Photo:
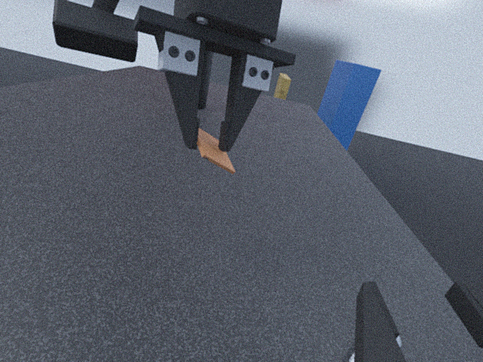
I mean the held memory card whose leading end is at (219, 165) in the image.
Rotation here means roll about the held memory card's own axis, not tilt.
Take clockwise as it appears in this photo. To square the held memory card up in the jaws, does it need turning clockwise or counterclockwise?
Counterclockwise
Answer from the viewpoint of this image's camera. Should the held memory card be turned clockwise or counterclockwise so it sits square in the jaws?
Counterclockwise
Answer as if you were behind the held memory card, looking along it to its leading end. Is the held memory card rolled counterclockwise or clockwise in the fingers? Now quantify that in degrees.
Counterclockwise, 25.6°
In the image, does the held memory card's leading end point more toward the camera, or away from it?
Toward
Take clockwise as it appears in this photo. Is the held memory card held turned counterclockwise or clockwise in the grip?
Clockwise
